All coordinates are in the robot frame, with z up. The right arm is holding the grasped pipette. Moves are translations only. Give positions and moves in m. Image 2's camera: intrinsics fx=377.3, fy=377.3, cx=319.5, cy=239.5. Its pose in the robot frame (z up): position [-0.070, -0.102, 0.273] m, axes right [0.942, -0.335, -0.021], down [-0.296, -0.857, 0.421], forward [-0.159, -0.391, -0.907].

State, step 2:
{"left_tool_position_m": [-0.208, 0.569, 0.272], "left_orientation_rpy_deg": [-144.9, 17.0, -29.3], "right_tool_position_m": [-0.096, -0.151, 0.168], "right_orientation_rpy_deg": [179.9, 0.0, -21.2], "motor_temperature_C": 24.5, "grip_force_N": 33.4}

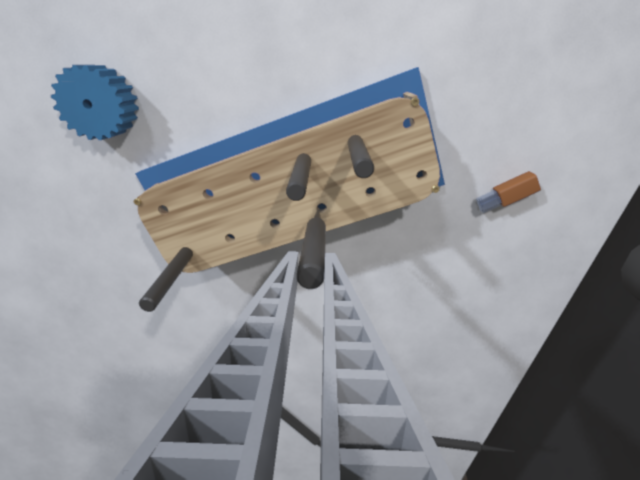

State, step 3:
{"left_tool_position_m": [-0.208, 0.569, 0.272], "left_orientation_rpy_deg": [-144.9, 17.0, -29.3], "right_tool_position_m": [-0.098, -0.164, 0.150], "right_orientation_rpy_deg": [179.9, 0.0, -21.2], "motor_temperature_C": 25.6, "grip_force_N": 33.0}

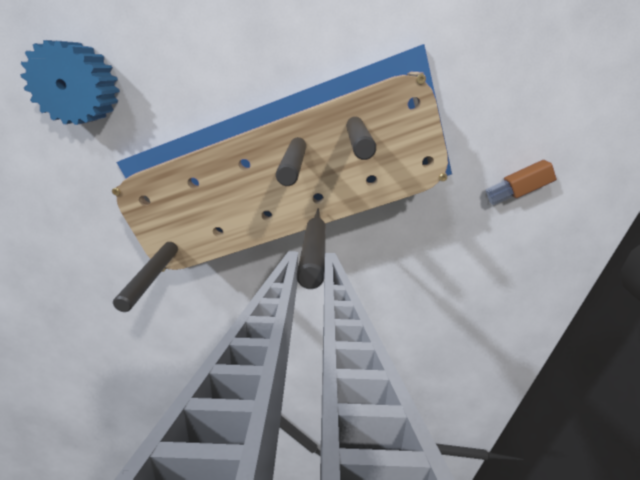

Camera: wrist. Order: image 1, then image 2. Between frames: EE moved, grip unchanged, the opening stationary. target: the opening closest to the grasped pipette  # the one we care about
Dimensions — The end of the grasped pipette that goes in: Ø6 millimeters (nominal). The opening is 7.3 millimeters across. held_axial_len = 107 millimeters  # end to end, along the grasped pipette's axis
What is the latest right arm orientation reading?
[179.9, 0.0, -21.2]
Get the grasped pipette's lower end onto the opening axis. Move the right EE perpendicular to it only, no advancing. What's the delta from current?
[0.001, 0.005, 0.000]
